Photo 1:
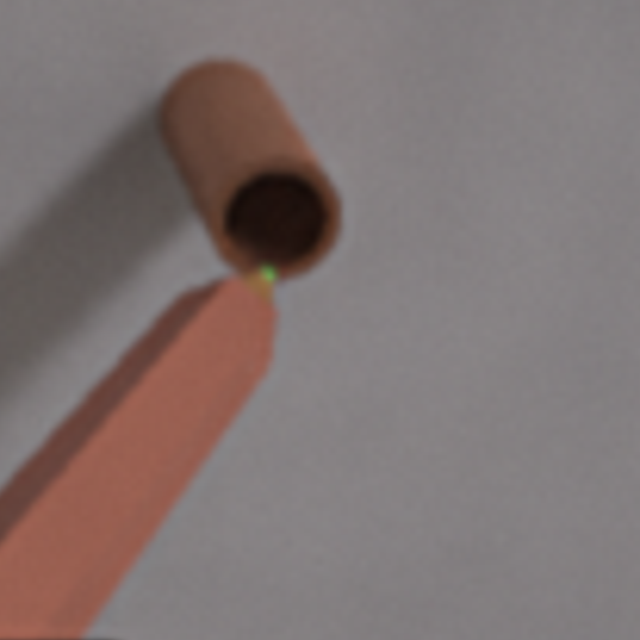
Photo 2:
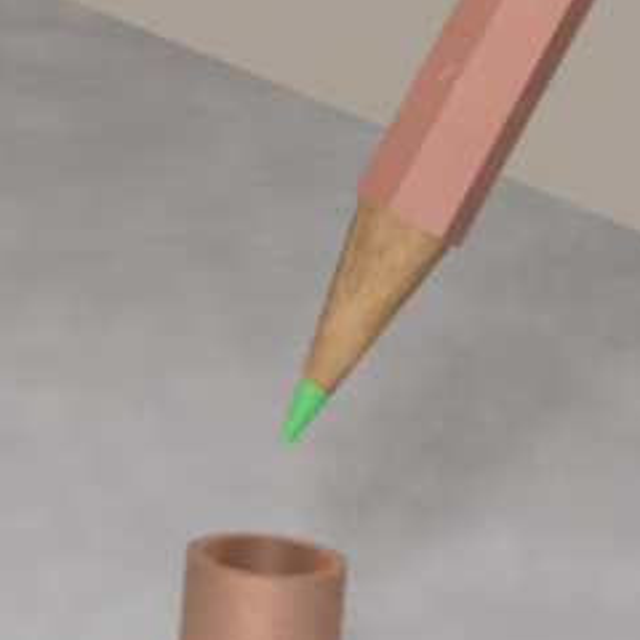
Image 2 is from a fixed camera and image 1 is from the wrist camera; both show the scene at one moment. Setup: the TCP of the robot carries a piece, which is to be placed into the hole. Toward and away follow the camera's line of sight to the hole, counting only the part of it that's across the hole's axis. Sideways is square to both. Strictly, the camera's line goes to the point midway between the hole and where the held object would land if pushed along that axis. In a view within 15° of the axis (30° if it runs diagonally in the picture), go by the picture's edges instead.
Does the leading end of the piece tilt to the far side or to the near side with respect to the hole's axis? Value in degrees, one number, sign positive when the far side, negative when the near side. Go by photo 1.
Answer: +20
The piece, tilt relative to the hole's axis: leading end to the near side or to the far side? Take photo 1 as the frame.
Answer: far side
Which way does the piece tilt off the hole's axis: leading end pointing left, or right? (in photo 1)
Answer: right
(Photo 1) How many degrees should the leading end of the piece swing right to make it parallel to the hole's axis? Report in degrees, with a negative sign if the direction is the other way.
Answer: -15
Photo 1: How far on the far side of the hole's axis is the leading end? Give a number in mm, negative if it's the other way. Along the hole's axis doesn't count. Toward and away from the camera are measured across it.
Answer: +0.4
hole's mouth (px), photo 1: (275, 220)
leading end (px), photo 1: (268, 275)
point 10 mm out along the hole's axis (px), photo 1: (300, 264)
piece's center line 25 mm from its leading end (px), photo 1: (211, 347)
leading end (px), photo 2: (285, 440)
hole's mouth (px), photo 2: (266, 556)
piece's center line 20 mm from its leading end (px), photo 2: (410, 211)
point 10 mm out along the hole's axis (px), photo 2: (278, 427)
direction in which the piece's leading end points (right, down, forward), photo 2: [-0.48, 0.88, 0.02]
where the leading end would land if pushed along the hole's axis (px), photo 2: (276, 546)
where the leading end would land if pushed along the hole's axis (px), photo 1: (249, 238)
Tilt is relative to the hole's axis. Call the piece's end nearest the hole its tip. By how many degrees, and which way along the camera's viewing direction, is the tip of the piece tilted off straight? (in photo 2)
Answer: 7° toward the camera
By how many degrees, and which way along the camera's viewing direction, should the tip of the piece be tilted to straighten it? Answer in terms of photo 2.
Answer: 7° away from the camera
